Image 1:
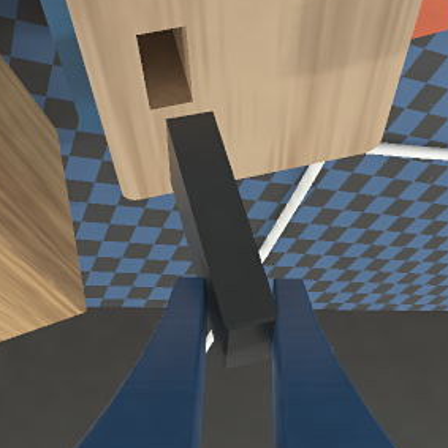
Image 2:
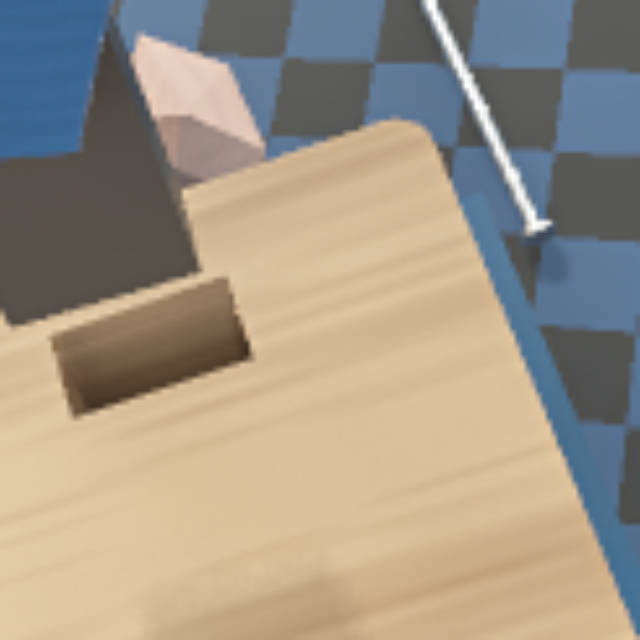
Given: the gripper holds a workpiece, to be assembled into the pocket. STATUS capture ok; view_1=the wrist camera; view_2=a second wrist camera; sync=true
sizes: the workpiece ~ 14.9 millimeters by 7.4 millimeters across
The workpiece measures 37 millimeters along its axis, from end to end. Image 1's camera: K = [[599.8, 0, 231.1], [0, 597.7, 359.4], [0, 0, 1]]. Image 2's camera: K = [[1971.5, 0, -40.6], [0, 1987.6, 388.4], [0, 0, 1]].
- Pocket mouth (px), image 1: [166, 70]
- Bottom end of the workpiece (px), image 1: [189, 146]
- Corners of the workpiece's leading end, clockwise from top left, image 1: [168, 118], [209, 111], [208, 171], [172, 178]
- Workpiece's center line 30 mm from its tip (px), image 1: [236, 304]
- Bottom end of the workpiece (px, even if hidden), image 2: [97, 261]
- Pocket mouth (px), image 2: [149, 346]
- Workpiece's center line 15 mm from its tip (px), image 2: [49, 163]
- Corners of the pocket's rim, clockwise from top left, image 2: [48, 335], [226, 275], [254, 358], [72, 419]
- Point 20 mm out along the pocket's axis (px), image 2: [100, 228]
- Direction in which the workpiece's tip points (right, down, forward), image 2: [0.28, 0.39, 0.87]
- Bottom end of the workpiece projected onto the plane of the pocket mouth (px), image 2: [138, 355]
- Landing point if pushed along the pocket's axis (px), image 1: [170, 75]

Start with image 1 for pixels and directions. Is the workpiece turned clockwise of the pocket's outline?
Yes.

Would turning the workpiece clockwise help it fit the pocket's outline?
No.

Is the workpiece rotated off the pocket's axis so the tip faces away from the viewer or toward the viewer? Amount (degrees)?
Toward, 1 deg

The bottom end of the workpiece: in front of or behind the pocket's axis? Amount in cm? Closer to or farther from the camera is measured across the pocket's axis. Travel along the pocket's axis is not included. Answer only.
Behind, 0.1 cm

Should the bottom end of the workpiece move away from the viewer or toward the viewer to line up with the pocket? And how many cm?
Toward, 0.1 cm

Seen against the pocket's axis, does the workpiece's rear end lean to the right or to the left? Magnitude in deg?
Right, 1 deg

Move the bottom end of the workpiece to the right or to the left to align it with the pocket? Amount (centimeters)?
0.0 cm

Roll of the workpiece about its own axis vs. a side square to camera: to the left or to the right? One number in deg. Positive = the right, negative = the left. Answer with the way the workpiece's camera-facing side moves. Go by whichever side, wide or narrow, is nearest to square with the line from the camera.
10
